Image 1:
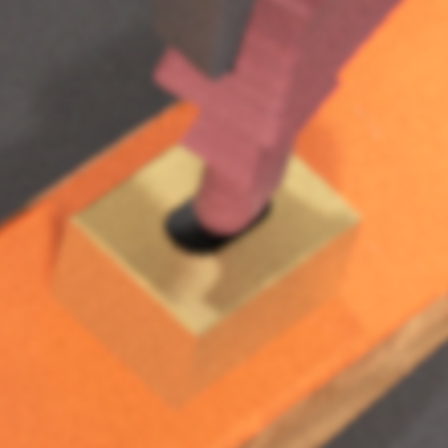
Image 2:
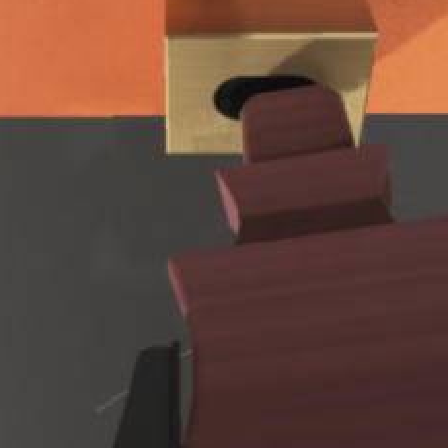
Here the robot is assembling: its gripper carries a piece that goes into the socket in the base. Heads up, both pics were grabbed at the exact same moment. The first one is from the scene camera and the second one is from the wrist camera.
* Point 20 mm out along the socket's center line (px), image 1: [252, 97]
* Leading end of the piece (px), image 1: [239, 191]

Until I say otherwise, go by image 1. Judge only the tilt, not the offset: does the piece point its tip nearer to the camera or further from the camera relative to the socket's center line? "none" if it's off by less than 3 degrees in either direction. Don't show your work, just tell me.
none
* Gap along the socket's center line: 0.002 m
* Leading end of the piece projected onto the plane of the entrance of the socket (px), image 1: [235, 202]
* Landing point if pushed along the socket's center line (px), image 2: [289, 98]
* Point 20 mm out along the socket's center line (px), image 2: [285, 222]
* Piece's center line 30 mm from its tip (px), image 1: [288, 9]
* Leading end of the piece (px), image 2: [291, 108]
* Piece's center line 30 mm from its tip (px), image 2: [329, 320]
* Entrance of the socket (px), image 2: [267, 98]
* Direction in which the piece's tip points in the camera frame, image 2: [0.00, -0.56, 0.83]

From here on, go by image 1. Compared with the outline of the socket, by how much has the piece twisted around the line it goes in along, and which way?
Anticlockwise, 12°.

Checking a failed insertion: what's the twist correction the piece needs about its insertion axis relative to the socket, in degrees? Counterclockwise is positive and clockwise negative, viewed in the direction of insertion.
-12°

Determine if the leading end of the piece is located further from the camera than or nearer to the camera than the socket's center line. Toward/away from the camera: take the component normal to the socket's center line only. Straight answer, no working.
Further

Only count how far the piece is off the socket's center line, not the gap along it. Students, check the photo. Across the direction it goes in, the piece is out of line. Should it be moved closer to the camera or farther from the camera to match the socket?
Closer

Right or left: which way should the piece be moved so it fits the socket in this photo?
left

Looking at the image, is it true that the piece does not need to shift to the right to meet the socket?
Yes
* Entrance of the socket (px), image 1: [217, 215]
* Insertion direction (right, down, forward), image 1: [-0.15, 0.68, 0.72]

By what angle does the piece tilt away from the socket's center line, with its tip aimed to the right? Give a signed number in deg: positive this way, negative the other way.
+1
